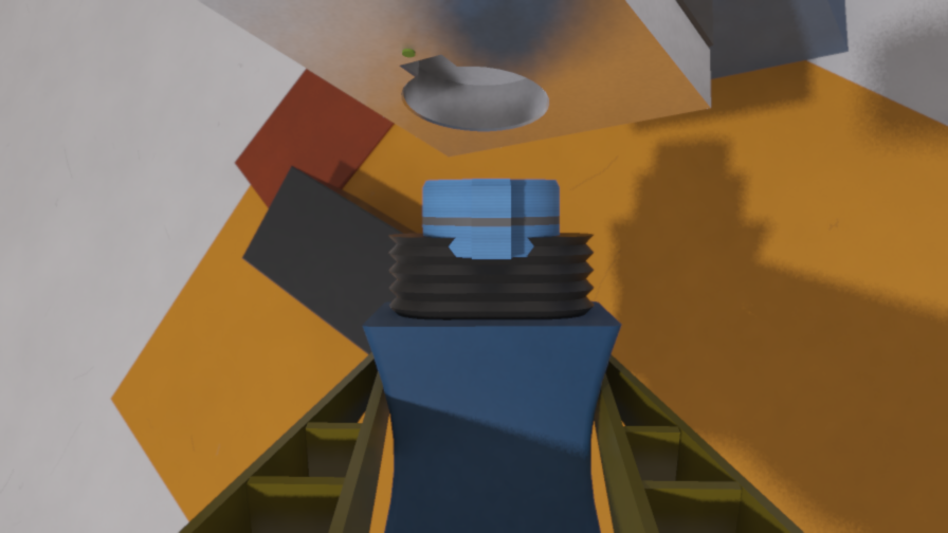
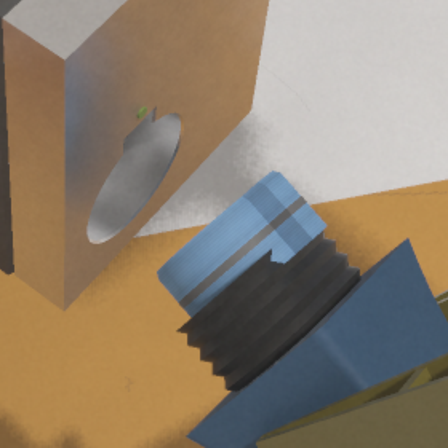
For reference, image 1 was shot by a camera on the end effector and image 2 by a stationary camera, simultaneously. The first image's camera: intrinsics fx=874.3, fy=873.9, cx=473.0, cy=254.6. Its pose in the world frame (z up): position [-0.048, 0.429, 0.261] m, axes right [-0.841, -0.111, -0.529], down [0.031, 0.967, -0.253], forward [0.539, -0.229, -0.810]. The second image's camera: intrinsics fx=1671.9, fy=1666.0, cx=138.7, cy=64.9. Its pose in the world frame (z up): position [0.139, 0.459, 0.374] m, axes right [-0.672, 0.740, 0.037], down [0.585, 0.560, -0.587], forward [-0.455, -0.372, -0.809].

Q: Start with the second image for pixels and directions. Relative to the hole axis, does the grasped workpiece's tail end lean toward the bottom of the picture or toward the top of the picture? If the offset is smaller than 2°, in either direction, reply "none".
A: Down
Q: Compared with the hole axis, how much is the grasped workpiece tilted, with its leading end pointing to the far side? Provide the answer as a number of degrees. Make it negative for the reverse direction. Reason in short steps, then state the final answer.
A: If it were straight, the grasped workpiece would be seen about 75° from end-on
It's seen about 88° from end-on
Its tail end leans 88 - 75 = 13° to the far side, so its leading end points to the near side
So: -13
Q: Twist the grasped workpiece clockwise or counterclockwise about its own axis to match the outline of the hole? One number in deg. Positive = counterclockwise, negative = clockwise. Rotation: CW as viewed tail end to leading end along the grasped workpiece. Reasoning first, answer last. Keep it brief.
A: Across its leading end, its midline runs from (160, 270) to (258, 182)
Matched to the hole, that would run from (185, 250) to (232, 203)
So it's rolled about 31° clockwise
So: 31
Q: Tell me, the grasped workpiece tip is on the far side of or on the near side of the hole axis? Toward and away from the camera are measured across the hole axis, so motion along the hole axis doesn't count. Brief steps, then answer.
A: The second image: leading end at (208, 227), hole at (136, 178)
The first image: leading end at (490, 180), hole at (475, 101)
Let g be the gap along the axis, d the offset away from the second image's camera, and s the offset downward in the second image
s ≈ 0.0 mm
In the second image it looks 13.6 mm out along the axis: 0.95 g + 0.31 d = 13.6
In the first image it looks 3.3 mm across the axis (right is positive): 0.87 d - 0.49 s = 3.3
Solving: g = 13.1 mm, d = 3.8 mm
So: Far side
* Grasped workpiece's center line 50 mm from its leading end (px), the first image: (492, 479)
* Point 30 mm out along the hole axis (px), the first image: (464, 276)
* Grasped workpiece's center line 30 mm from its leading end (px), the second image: (335, 374)
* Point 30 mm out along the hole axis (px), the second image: (291, 285)
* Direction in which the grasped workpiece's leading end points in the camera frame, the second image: [-0.65, -0.75, 0.13]
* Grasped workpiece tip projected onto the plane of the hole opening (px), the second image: (142, 182)
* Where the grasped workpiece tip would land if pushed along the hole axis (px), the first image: (494, 107)
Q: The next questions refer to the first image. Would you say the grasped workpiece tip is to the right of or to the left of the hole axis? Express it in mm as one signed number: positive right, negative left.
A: 3.3
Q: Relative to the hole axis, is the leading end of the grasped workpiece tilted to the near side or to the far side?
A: Near side
